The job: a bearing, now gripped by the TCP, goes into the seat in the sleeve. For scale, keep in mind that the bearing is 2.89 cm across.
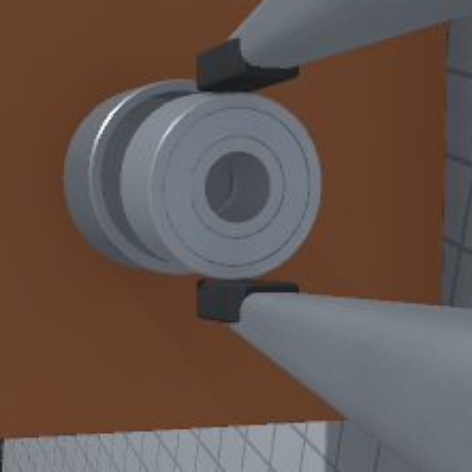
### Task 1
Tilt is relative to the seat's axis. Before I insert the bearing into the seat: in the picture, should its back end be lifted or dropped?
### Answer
Lifted

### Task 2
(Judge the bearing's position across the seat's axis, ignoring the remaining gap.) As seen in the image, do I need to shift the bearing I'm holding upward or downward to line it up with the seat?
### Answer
upward

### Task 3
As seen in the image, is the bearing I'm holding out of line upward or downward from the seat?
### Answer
downward
